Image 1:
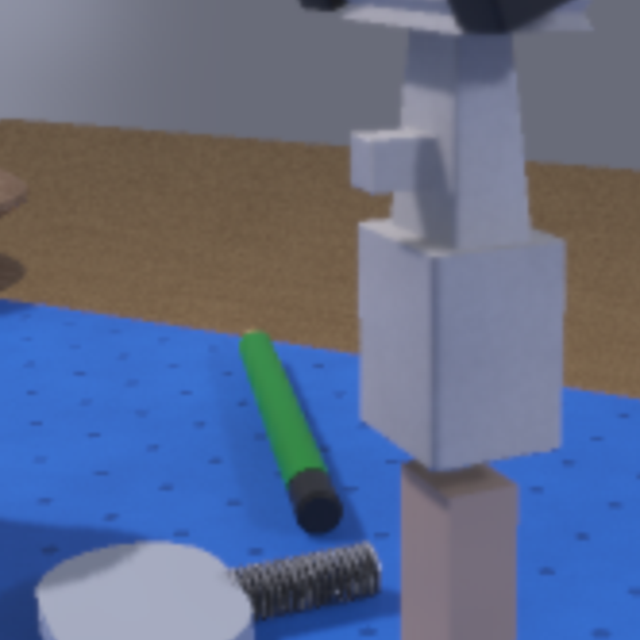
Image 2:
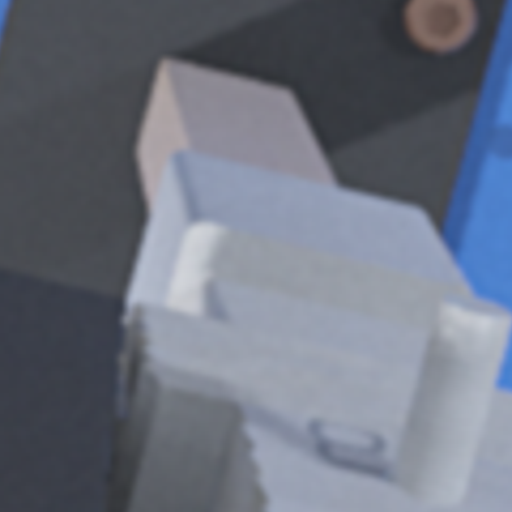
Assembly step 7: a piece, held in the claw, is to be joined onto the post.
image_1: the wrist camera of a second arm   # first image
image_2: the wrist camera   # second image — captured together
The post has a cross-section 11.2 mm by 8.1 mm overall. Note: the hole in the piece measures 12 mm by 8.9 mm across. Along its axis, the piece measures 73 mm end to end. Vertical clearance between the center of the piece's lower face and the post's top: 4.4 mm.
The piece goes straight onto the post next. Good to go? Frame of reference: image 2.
Yes. It's lined up and straight, so guide it straight on.
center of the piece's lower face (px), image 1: (458,433)
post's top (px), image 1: (458,473)
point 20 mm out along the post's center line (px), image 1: (458,290)
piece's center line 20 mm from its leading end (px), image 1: (458,248)
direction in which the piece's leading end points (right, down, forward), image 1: [0.00, 0.96, 0.27]
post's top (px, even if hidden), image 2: (265,269)
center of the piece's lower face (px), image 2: (271,285)
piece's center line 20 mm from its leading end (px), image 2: (300,367)
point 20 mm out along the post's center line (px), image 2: (293,348)
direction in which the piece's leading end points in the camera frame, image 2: [-0.11, -0.08, 0.99]
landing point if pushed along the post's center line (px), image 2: (265,269)
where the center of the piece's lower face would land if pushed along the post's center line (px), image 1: (458,473)
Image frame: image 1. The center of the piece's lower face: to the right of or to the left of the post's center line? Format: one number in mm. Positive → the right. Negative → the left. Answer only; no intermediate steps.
0.0
